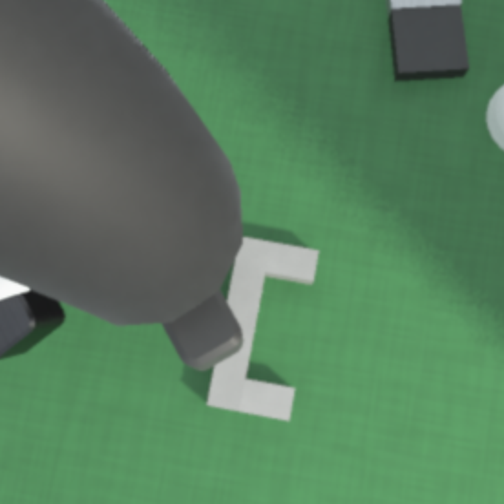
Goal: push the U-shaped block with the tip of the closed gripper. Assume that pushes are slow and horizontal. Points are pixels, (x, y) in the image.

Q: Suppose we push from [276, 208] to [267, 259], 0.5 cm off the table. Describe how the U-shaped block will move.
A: It slides along with almost no turn.
